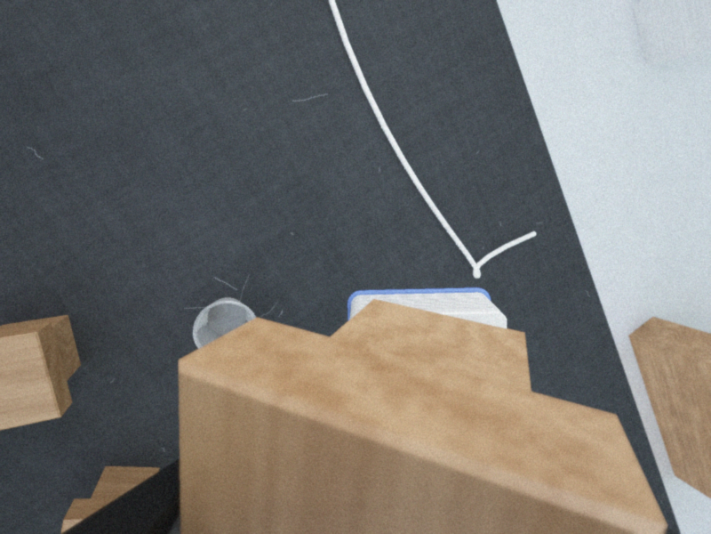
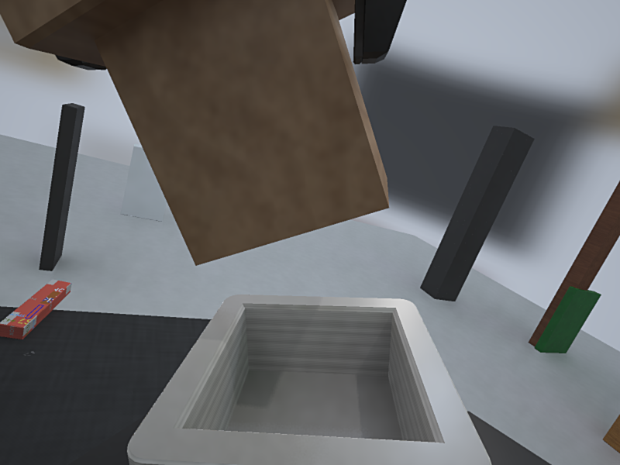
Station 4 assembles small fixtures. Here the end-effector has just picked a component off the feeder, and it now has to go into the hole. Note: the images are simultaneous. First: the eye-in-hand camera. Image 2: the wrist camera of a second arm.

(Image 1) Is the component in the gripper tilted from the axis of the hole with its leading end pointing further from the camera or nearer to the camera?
Further
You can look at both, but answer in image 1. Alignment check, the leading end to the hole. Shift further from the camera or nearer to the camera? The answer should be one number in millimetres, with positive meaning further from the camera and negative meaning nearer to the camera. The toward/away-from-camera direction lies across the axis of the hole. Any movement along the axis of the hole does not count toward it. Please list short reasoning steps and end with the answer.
Image 1: leading end at (432, 380), hole at (426, 384)
Image 2: leading end at (306, 214), hole at (313, 352)
Let g be the gap along the axis, d the offset away from image 1's camera, and s the offset to the right in image 1
s ≈ 2.2 mm
In image 1 it looks -0.6 mm out along the axis: 0.52 g + 0.85 d - 0.01 s = -0.6
In image 2 it looks 31.4 mm out along the axis: 0.82 g - 0.56 d + 0.12 s = 31.4
Solving: g = 26.5 mm, d = -16.9 mm
=> 16.9
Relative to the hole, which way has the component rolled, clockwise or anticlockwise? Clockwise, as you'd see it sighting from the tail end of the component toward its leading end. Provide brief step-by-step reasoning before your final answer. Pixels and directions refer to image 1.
Across its leading end, its midline runs from (366, 361) to (508, 402)
Matched to the hole, that would run from (365, 370) to (509, 392)
So it's rolled about 8° clockwise
=> Clockwise
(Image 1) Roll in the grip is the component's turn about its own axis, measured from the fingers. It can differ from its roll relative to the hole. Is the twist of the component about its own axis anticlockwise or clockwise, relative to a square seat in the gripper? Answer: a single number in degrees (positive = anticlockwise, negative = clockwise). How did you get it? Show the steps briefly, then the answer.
Across its leading end, its midline runs from (366, 361) to (508, 402)
Square in the fingers, that would run from (365, 369) to (509, 393)
So it's rolled about 7° clockwise
=> -7
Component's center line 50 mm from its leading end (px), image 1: (378, 526)
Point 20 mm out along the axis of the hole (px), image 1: (436, 419)
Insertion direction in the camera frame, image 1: [0.02, -0.24, 0.97]
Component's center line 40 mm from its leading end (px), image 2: (244, 43)
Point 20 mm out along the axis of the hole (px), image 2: (313, 264)
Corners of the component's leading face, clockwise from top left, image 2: (195, 265), (261, 218), (386, 177), (389, 207)
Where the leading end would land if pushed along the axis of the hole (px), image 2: (307, 312)
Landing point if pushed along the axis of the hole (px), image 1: (419, 341)
